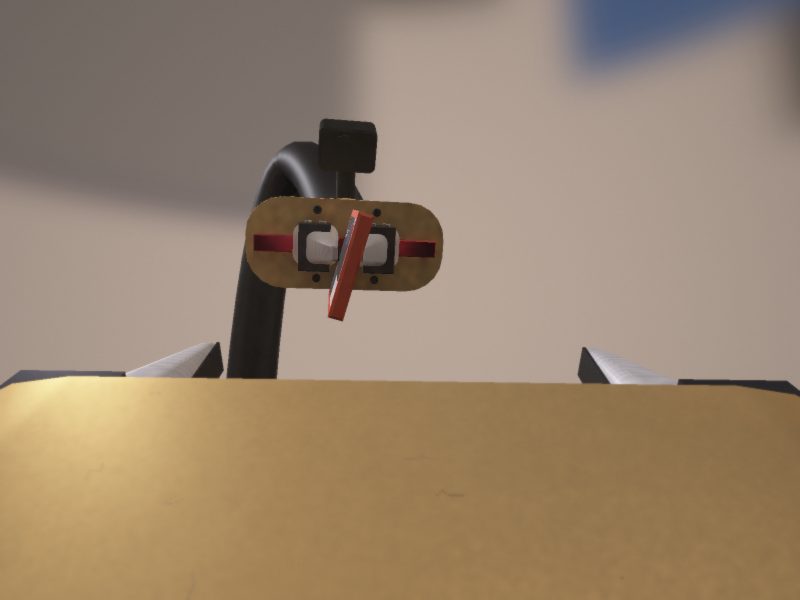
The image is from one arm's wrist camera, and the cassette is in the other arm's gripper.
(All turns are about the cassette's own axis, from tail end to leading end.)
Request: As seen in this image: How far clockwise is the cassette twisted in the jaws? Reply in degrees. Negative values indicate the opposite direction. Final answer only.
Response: 15
